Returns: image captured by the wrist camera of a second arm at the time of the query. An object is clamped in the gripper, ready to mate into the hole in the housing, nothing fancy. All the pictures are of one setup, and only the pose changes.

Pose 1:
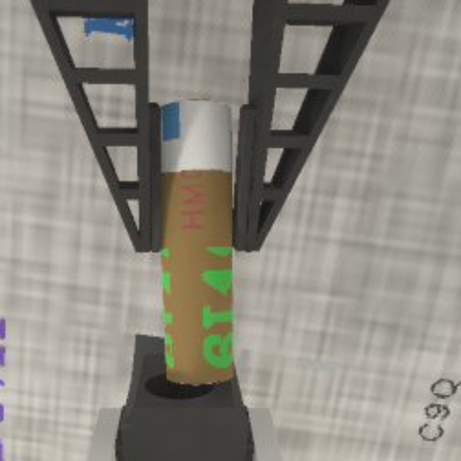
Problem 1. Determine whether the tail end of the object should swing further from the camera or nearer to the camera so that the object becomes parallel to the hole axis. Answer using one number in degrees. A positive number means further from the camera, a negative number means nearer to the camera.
-11
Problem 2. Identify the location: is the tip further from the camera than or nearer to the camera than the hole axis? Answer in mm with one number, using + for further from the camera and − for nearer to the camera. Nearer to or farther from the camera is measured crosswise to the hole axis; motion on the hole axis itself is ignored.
0.4
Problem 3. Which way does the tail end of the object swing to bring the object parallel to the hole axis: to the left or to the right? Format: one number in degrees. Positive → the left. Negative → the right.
-2
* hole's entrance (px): (179, 385)
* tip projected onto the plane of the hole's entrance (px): (199, 384)

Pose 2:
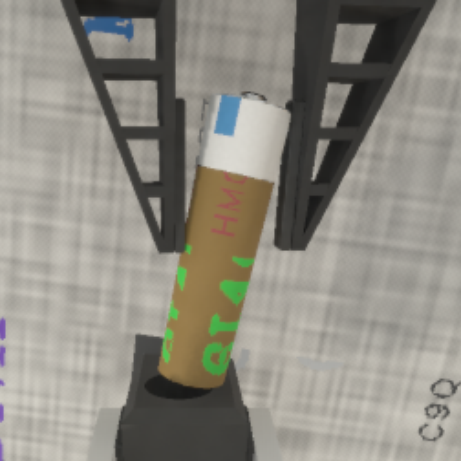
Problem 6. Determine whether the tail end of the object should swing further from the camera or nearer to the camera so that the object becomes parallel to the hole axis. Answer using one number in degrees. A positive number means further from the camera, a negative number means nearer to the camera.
-2
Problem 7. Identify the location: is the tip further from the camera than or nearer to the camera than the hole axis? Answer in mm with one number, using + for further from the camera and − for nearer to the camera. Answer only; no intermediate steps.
0.2
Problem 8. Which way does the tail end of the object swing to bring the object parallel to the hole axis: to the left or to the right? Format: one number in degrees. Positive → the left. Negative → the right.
12
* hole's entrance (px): (179, 385)
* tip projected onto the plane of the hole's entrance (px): (190, 384)

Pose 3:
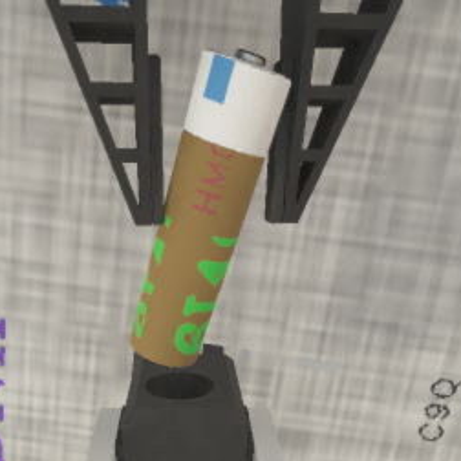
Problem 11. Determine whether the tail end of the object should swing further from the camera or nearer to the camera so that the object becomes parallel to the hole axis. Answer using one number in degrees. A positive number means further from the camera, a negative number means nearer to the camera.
8
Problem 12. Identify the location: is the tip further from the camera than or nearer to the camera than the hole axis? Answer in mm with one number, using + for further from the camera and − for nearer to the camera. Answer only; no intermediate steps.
-0.4
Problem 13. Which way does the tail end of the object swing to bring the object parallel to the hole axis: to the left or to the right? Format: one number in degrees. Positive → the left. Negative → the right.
16
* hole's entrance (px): (179, 385)
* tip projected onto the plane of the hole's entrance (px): (164, 386)

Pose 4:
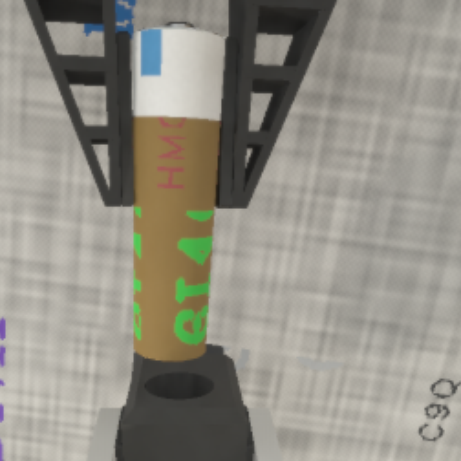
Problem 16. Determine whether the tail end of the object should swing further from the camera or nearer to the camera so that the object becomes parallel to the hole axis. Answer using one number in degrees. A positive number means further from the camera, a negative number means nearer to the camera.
0
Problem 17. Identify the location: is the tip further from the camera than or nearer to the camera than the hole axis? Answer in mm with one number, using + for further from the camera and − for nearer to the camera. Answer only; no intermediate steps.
-4.5
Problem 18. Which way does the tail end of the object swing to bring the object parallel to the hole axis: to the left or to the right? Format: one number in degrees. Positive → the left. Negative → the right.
2
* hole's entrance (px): (179, 385)
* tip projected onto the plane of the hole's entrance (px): (170, 393)

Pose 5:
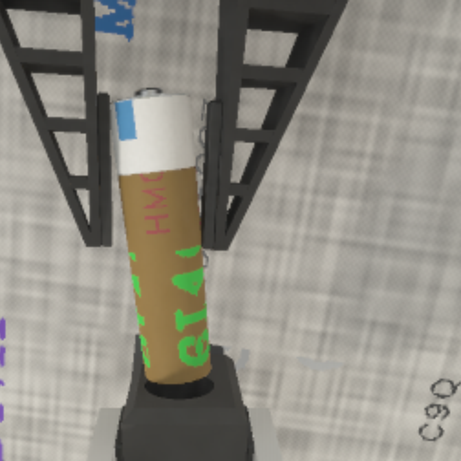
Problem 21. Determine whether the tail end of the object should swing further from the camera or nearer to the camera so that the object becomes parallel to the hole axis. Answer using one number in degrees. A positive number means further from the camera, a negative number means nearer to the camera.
0
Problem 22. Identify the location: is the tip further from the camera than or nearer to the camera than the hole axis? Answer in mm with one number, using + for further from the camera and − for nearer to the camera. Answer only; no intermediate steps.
2.3
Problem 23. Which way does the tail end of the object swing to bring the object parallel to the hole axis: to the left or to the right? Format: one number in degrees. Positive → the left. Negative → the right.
-5
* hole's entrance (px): (179, 385)
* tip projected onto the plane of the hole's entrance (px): (178, 381)

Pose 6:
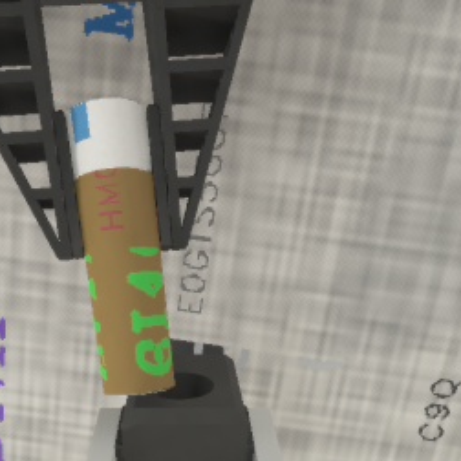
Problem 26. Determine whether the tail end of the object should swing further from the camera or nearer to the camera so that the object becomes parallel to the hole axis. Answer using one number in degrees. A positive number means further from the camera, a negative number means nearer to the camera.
-17
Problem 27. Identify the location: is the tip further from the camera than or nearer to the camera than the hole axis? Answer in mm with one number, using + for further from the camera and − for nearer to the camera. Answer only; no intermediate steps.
-7.4
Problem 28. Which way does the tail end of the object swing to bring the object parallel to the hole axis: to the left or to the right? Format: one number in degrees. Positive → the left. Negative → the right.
-5
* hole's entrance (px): (179, 385)
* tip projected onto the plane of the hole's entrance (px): (140, 400)

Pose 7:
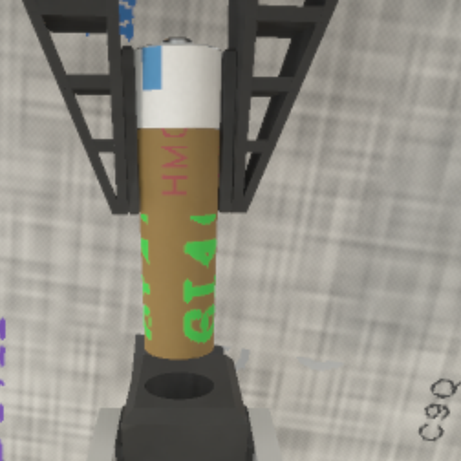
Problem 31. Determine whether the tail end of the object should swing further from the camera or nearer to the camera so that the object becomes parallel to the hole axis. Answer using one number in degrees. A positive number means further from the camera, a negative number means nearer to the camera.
0
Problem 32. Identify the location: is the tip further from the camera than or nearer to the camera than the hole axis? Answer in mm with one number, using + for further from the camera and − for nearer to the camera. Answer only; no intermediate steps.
0.0
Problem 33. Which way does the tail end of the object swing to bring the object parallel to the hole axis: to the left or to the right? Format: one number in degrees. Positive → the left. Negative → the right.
0
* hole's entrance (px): (179, 385)
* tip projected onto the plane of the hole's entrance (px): (179, 385)

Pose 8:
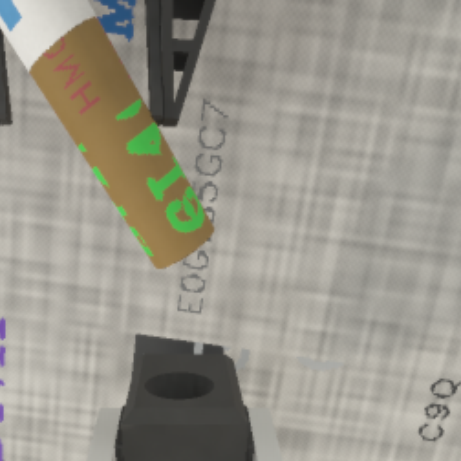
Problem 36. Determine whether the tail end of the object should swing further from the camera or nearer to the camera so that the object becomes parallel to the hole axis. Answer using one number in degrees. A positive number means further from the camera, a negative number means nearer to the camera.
6
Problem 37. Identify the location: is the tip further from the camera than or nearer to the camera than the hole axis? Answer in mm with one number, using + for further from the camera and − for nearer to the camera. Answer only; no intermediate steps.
8.4
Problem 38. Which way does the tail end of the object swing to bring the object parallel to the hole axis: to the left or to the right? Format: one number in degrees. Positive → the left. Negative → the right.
-32
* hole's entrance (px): (179, 385)
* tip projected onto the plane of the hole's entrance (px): (185, 370)
